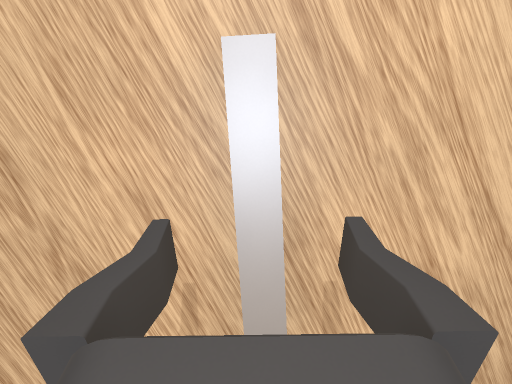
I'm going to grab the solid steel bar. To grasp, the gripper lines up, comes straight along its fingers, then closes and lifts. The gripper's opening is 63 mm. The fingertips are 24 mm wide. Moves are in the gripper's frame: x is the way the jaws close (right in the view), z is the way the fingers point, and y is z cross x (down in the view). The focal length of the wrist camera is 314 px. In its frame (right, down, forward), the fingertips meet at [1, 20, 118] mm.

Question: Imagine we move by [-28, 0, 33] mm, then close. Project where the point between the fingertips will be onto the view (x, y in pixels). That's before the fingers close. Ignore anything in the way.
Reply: [197, 200]

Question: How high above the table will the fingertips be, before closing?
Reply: 8 mm

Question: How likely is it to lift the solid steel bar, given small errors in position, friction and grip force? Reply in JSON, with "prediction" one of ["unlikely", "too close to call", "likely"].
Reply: {"prediction": "unlikely"}

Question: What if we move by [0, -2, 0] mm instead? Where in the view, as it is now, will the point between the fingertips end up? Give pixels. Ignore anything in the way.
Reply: [257, 240]

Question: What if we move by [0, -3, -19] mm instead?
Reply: [258, 274]

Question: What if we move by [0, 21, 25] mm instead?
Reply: [257, 245]
